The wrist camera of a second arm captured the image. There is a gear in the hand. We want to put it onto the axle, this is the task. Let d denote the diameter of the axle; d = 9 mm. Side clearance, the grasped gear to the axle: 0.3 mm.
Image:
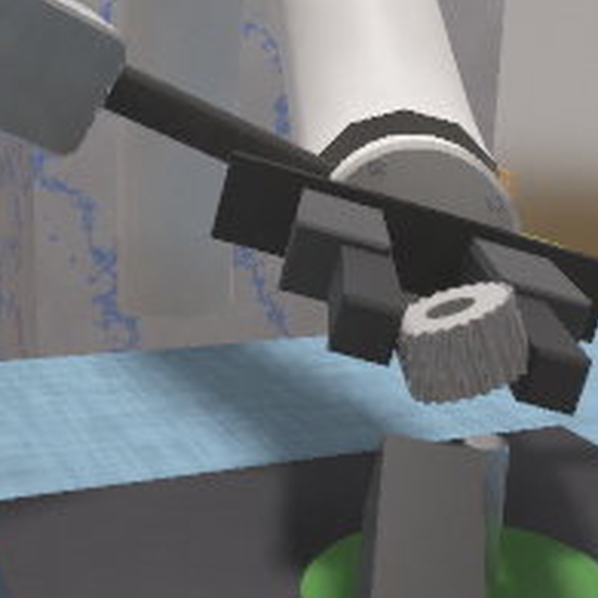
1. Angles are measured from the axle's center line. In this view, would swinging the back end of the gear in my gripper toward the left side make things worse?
Yes
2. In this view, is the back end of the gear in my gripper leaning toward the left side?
Yes
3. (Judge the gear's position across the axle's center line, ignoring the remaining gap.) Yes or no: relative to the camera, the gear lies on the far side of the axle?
No
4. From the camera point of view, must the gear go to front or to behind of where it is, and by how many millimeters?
To behind, 11.8 mm
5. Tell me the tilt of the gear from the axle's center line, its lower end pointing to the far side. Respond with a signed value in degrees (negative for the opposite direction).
5
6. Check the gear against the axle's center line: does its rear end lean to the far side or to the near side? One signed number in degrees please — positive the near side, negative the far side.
5
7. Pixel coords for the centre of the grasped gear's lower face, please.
[471, 375]
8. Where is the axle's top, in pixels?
[486, 441]
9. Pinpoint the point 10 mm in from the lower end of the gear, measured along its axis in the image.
[456, 327]
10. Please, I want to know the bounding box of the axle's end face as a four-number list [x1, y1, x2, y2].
[464, 434, 509, 449]
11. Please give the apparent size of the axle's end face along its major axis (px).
45
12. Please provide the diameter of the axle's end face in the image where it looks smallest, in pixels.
15
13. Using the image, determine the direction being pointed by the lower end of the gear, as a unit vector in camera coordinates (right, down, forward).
[0.28, 0.90, 0.32]
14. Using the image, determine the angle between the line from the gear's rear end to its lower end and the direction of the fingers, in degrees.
93
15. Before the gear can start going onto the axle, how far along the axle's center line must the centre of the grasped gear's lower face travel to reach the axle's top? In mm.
17.2 mm
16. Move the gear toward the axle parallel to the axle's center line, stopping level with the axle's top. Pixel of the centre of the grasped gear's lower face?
[464, 461]
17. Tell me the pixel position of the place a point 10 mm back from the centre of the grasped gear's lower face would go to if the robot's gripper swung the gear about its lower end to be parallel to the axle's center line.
[475, 323]
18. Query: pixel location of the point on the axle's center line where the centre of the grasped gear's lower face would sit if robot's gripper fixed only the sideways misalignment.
[493, 359]
